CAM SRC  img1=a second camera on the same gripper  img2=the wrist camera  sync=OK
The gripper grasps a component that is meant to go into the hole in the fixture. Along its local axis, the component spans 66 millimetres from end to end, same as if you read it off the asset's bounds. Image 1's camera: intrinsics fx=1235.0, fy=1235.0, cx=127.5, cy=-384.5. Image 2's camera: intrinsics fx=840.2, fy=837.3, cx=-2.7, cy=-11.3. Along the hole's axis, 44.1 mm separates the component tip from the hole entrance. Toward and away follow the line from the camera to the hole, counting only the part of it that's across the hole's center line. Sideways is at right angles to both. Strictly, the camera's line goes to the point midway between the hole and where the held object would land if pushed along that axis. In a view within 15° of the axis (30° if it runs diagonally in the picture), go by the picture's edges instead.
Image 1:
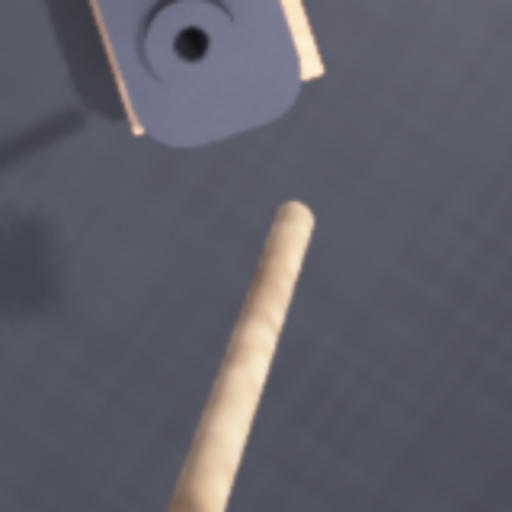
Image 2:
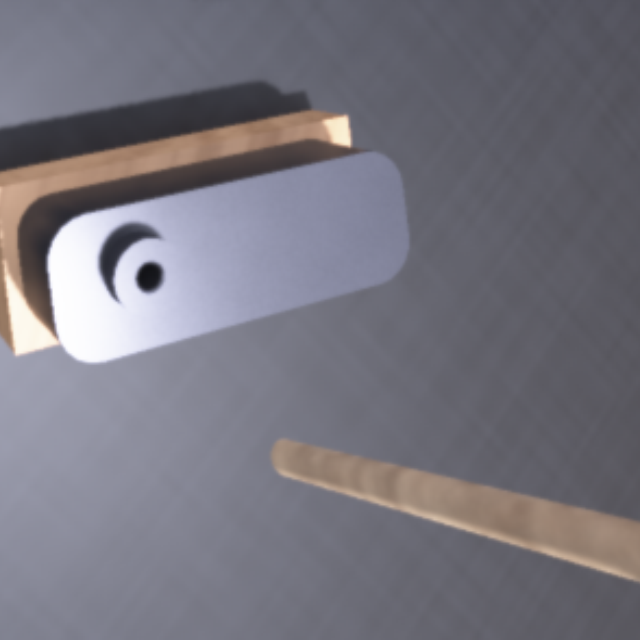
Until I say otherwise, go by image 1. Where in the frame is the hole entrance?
(192, 45)
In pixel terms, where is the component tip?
(295, 217)
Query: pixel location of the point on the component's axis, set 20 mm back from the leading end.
(258, 327)
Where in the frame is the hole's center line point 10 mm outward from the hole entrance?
(196, 72)
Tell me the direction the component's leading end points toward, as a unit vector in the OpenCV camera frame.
[0.31, -0.07, 0.95]
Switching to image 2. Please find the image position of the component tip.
(283, 456)
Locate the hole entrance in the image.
(150, 277)
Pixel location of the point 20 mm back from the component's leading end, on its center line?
(399, 487)
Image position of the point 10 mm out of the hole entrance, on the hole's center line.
(178, 295)
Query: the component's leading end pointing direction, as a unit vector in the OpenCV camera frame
[-0.29, 0.34, 0.89]
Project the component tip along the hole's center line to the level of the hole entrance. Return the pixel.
(127, 328)
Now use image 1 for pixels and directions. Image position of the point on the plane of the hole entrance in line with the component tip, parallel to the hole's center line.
(253, 63)
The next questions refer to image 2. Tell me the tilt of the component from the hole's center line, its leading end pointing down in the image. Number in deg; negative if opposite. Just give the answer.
15
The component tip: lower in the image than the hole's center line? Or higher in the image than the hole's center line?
lower
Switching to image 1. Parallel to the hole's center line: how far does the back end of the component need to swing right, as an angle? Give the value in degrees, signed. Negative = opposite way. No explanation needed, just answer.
19
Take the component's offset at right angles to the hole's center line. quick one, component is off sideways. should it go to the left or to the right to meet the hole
to the left
